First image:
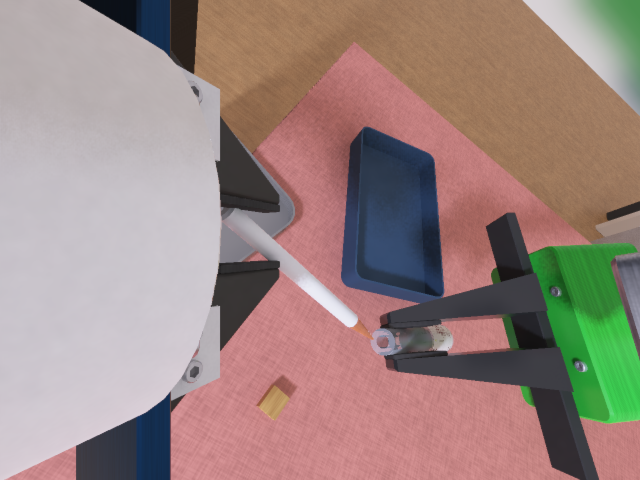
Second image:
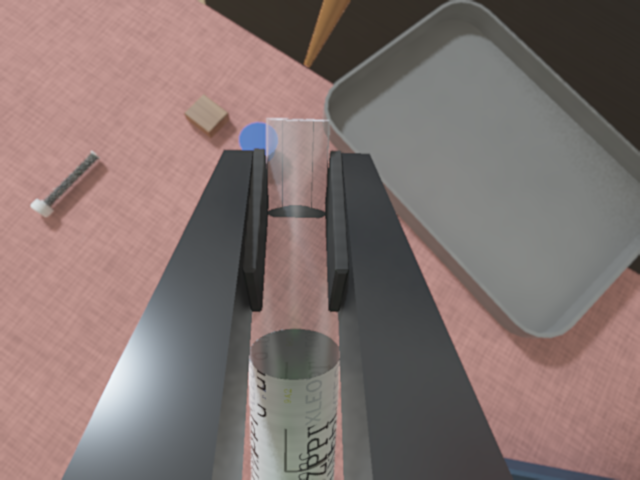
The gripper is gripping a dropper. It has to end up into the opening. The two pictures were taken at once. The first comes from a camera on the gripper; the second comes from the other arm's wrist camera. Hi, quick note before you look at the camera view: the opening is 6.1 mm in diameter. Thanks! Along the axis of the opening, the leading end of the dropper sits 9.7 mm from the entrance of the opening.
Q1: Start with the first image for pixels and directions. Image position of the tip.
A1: (372, 338)

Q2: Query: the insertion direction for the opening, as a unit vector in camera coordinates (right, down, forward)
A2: [0.56, 0.23, 0.79]

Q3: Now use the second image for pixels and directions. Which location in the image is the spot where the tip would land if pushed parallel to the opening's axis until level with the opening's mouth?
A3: (305, 120)

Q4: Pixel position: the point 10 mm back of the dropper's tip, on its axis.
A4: (330, 13)

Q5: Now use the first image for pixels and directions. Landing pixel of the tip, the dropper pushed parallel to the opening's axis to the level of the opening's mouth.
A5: (381, 338)

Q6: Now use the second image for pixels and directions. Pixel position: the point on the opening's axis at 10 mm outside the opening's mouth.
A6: (299, 63)

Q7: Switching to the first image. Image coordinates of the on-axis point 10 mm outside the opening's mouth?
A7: (373, 342)

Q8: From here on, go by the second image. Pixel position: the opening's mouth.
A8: (298, 119)

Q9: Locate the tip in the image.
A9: (306, 66)

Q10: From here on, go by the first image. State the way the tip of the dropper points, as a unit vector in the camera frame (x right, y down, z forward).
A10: [0.58, 0.59, 0.56]

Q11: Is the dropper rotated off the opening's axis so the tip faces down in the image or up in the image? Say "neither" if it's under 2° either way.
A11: Down

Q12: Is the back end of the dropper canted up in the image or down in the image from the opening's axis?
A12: Up

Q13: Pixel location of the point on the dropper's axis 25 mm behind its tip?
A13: (342, 312)

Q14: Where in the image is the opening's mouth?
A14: (382, 341)

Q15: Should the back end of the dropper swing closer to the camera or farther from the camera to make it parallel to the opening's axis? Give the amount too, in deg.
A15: 4° closer

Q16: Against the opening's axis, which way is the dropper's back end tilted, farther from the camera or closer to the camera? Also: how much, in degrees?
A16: 4° farther

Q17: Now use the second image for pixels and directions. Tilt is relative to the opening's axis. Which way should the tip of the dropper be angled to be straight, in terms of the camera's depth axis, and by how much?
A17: Away from the camera, 3°

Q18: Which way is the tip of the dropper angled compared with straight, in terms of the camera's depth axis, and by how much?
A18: Toward the camera, 3°

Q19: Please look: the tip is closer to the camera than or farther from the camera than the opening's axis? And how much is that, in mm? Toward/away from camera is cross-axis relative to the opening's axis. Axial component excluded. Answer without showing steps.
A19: 0.4 mm farther

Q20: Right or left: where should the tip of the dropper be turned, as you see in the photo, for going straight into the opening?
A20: right
